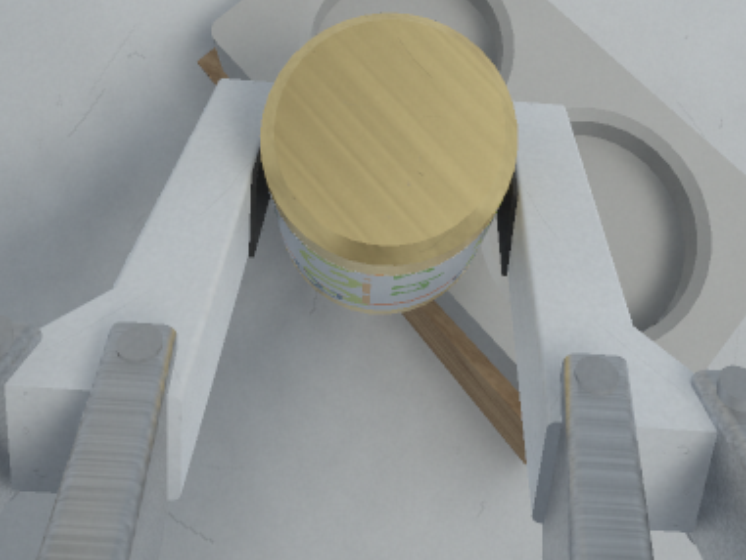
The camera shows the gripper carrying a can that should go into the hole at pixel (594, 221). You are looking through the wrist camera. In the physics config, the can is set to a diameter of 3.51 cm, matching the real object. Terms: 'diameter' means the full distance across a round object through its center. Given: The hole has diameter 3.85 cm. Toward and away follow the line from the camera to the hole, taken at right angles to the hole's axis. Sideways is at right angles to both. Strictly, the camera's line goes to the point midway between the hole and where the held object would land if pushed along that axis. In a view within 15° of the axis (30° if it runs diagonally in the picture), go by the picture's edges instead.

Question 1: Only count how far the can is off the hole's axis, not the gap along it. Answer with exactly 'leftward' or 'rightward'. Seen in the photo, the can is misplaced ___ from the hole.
leftward
